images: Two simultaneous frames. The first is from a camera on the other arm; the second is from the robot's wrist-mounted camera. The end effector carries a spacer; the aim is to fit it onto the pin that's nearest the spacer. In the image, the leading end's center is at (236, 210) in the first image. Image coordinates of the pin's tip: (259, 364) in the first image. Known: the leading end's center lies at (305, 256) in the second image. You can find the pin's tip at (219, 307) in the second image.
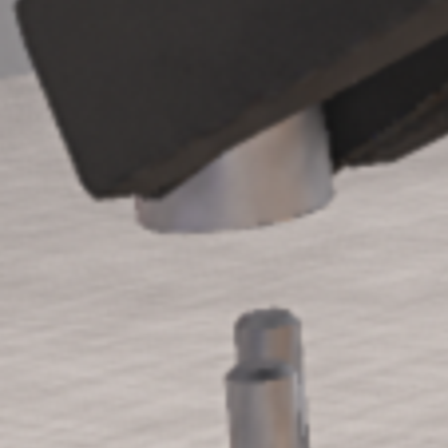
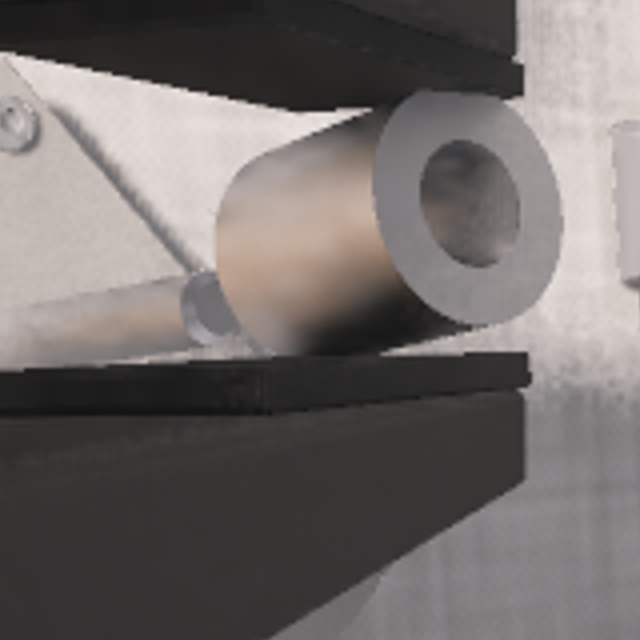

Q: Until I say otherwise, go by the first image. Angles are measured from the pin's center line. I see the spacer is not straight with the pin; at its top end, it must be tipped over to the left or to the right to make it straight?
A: It must be tipped to the right.

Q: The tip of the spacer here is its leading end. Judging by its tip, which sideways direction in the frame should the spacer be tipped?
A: Left

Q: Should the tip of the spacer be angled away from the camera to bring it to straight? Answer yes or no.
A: no

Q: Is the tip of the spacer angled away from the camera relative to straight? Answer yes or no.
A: yes

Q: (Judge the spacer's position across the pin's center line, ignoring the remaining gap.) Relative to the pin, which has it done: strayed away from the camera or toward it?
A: toward

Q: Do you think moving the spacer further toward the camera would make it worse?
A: Yes

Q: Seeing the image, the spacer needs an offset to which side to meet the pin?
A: The right

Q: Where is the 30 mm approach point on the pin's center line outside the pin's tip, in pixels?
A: (231, 8)

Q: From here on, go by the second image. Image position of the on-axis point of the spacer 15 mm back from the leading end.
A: (433, 215)

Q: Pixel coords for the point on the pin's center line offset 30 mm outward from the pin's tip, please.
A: (464, 267)

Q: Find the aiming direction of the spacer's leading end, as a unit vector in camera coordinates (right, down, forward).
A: [-0.61, 0.17, 0.78]

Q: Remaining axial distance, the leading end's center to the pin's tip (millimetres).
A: 13.6 mm

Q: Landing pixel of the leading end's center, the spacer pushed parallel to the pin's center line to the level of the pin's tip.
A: (204, 275)

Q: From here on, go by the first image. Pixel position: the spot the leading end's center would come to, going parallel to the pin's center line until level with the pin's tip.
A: (249, 371)
